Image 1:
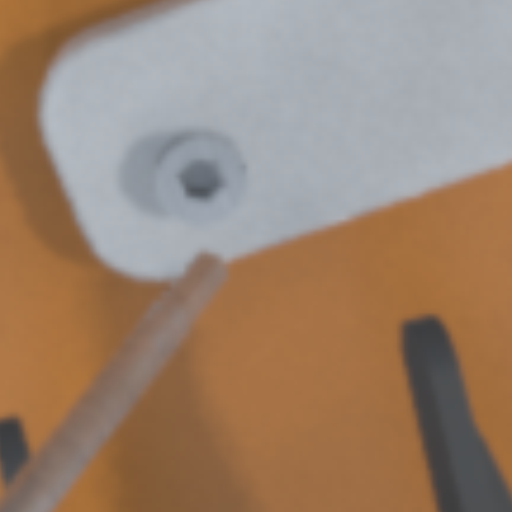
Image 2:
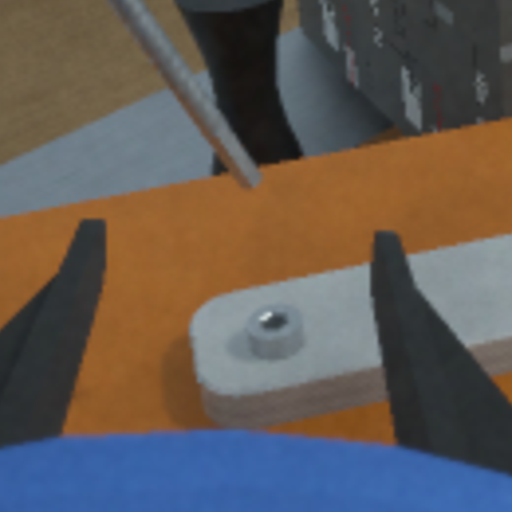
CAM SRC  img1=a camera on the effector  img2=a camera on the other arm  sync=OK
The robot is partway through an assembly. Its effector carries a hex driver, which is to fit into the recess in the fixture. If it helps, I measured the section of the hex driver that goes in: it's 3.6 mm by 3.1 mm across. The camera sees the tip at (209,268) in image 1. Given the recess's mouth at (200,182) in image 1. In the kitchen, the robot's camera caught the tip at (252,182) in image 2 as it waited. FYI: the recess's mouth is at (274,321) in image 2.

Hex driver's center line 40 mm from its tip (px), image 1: (25,504)
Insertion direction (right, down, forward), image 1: [0.18, -0.30, 0.94]
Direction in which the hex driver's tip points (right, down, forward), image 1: [0.49, -0.43, 0.76]
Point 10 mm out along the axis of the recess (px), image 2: (264,265)
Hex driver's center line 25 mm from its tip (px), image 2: (153,41)
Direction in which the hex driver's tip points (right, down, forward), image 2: [0.45, 0.72, 0.53]
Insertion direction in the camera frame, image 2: [0.10, 0.87, 0.48]
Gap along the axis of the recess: 25 mm
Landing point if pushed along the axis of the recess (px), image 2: (276,325)
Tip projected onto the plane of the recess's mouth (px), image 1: (207,191)

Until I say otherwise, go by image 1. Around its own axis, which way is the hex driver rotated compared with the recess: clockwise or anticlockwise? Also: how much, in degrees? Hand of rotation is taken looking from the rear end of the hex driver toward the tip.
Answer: Unclear from this view: probably between 6° clockwise and 25° anticlockwise. I'd look again from closer, or from another side.

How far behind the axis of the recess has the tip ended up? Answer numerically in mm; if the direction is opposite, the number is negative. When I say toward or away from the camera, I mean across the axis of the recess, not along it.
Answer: 1

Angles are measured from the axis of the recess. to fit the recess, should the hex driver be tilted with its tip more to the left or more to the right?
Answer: left

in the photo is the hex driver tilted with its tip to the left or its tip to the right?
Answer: right

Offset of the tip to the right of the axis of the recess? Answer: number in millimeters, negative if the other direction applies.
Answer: 1

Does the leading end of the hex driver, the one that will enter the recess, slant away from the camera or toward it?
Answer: toward

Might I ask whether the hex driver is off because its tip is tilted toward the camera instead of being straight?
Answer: Yes
